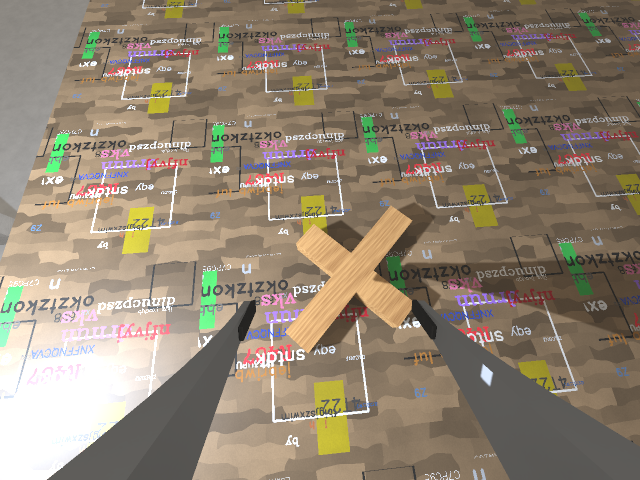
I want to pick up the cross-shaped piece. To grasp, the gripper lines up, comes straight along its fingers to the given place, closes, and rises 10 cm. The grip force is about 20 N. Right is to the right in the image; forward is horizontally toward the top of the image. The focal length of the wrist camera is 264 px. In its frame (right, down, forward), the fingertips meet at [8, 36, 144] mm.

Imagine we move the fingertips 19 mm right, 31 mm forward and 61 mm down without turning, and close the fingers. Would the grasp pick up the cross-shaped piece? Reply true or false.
true
